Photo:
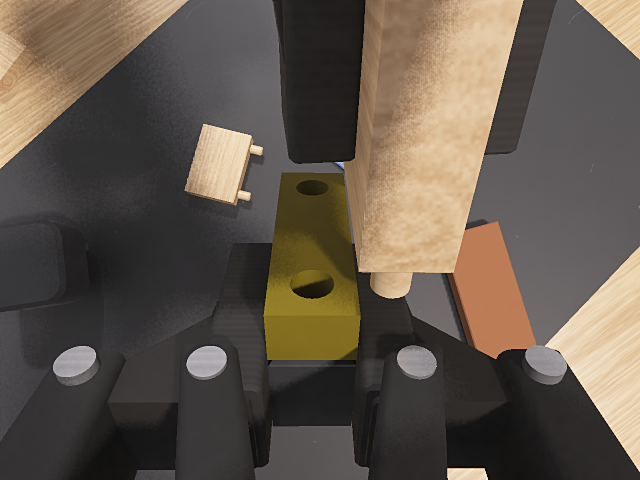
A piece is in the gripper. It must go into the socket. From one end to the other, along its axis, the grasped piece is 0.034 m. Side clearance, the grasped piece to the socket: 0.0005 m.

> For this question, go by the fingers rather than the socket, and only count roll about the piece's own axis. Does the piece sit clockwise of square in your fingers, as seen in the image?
Yes

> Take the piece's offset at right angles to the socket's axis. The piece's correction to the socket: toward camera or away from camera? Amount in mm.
Away from camera, 3 mm.

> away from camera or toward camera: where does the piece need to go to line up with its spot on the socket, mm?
away from camera, 3 mm

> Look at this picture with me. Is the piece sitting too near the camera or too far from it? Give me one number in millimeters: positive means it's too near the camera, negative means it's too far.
+3 mm

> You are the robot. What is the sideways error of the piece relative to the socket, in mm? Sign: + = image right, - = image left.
+9 mm

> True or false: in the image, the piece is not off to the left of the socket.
True

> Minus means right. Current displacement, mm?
-9 mm
